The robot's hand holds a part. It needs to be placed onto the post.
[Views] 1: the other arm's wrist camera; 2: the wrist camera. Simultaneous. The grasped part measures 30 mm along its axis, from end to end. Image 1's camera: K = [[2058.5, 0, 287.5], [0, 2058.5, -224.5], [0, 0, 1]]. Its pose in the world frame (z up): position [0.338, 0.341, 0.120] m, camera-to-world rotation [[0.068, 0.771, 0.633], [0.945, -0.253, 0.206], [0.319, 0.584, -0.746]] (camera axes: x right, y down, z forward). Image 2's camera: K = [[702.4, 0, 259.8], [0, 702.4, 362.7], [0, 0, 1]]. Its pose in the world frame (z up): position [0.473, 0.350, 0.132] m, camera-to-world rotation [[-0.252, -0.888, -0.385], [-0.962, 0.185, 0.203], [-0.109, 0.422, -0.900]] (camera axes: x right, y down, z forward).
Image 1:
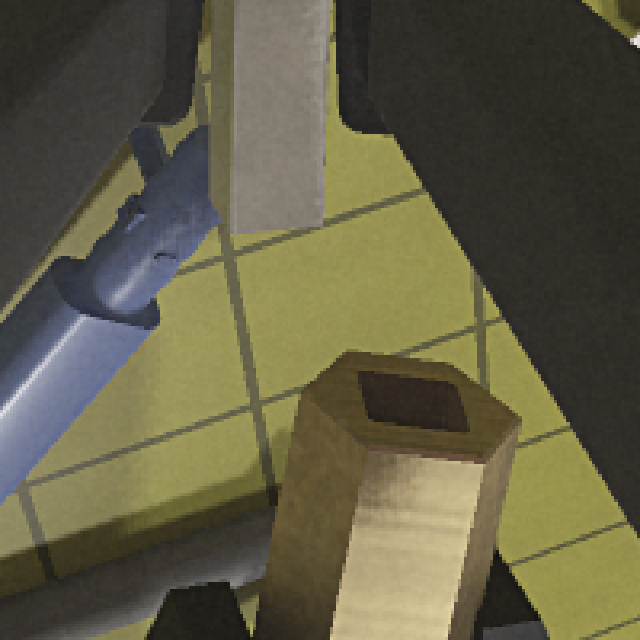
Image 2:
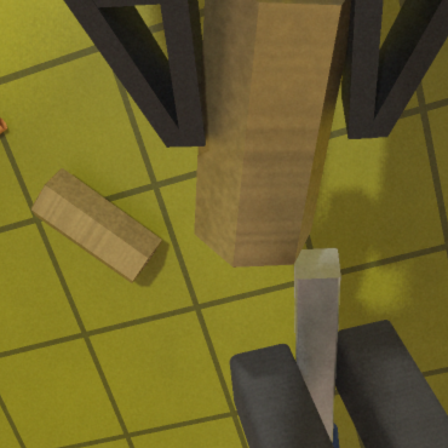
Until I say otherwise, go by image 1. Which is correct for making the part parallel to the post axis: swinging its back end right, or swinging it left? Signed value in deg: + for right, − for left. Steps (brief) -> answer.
Leading end at (412, 401)
10 mm back along its center line: (384, 540)
If it were straight, that would be at (407, 540)
The difference has a component of 23.1 px left
At about 15.24 px/mm, that's 23.1 / 15.24 = 1.5 mm
Its back end leans asin(1.5 / 10) = 9° that way, so its leading end points right
So: 9
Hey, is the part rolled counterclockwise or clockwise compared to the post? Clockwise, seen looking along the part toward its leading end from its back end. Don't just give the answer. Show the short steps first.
Across its leading end, its midline runs from (307, 388) to (516, 414)
Matched to the post, that would run from (311, 398) to (511, 404)
So it's rolled about 11° counterclockwise
So: counterclockwise
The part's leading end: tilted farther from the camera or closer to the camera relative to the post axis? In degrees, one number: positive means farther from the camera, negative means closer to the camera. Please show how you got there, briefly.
Leading end at (412, 401)
10 mm back along its center line: (384, 540)
If it were straight, that would be at (407, 540)
The difference has a component of 2.7 px closer to the camera
At about 8.72 px/mm, that's 2.7 / 8.72 = 0.3 mm
Its back end leans asin(0.3 / 10) = 2° that way, so its leading end points farther from the camera
So: 2
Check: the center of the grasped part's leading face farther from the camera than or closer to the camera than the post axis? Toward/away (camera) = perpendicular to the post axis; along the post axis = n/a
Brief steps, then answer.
Image 1: leading end at (412, 401), post at (265, 210)
Image 2: leading end at (253, 233), post at (316, 263)
Let g be the gap along the axis, d the offset away from image 1's camera, and s the offset to the right in image 1
s ≈ 10.0 mm
In image 1 it looks 11.9 mm out along the axis: 0.91 g - 0.41 d + 0.02 s = 11.9
In image 2 it looks 3.6 mm out along the axis: 0.76 g + 0.61 d - 0.24 s = 3.6
Solving: g = 11.1 mm, d = -4.0 mm
So: closer
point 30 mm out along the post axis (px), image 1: (255, 617)
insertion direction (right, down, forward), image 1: [0.02, -0.98, -0.21]
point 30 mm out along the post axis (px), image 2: (319, 54)
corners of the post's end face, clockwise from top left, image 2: (293, 249), (337, 248), (341, 277), (295, 279)
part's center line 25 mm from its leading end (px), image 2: (278, 28)
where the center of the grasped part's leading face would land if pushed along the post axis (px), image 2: (258, 298)
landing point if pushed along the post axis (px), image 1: (419, 242)
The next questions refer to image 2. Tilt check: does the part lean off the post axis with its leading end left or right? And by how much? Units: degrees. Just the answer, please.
left, 9°
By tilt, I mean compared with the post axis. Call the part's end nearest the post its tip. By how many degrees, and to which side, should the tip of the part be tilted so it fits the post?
9° to the right
